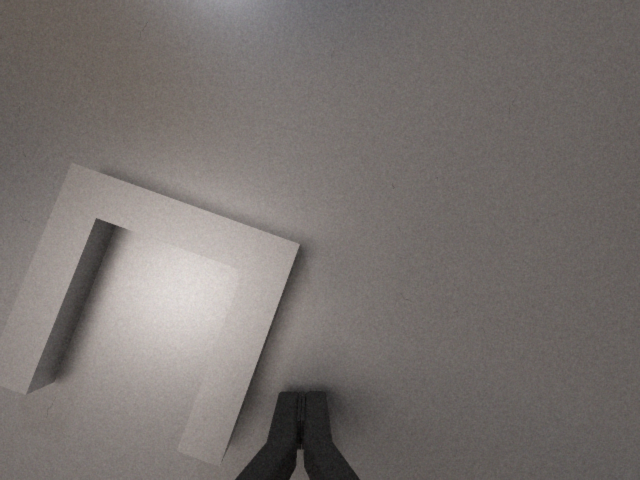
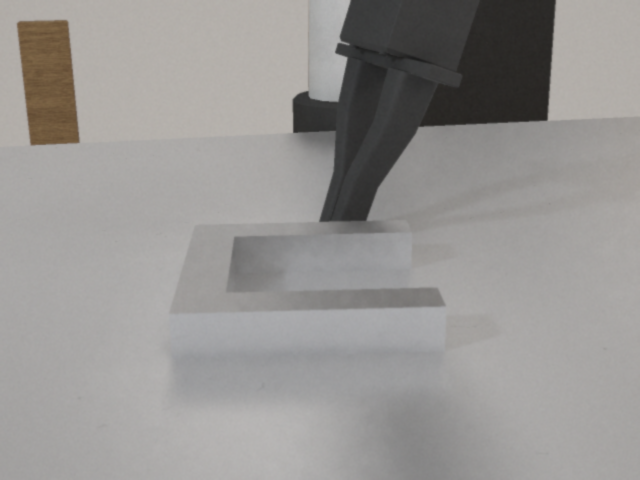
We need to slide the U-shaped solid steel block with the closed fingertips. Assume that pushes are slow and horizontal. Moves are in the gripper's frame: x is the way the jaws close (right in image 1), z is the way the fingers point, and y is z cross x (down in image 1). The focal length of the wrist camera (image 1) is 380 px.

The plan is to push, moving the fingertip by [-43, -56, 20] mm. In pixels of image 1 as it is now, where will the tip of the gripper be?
[211, 276]

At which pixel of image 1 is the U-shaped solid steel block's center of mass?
[160, 287]

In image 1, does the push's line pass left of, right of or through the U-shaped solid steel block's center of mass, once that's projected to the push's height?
Right of it

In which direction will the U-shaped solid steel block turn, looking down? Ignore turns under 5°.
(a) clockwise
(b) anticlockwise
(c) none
b
